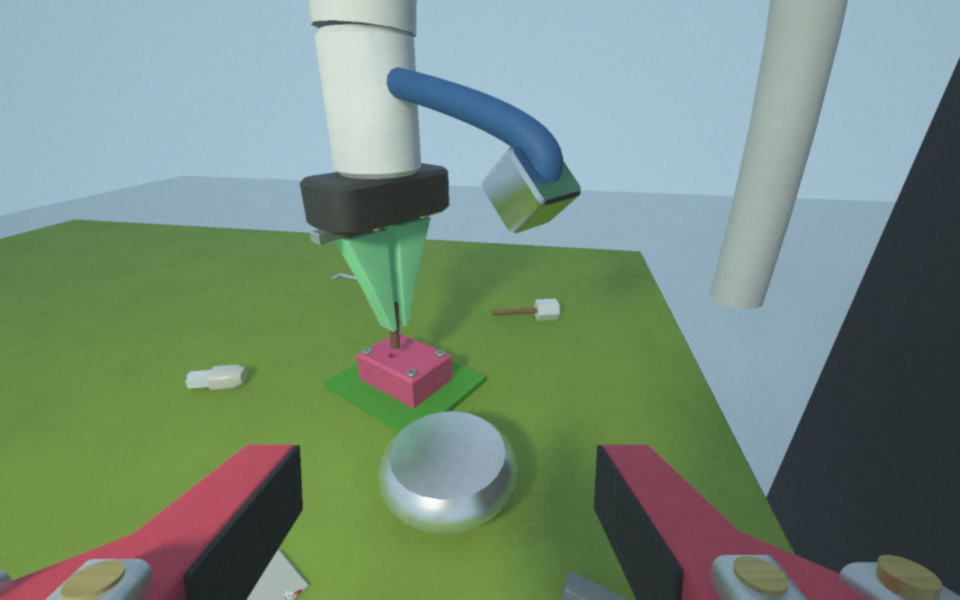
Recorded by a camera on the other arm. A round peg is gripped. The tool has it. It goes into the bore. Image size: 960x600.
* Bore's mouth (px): (393, 355)
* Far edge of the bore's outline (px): (393, 352)
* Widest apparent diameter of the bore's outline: 11 px
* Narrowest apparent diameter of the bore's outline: 6 px
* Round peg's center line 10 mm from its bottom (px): (394, 334)
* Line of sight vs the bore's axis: 57°
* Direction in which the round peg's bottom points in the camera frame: [-0.06, 0.89, 0.45]
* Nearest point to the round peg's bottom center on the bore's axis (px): (392, 345)
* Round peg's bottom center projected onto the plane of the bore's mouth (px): (396, 356)
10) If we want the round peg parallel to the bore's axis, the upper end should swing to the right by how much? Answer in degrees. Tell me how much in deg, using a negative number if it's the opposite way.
-3
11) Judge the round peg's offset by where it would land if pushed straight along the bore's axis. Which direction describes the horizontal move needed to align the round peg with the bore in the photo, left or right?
Left
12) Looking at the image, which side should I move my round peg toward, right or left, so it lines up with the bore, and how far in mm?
Left, 2 mm
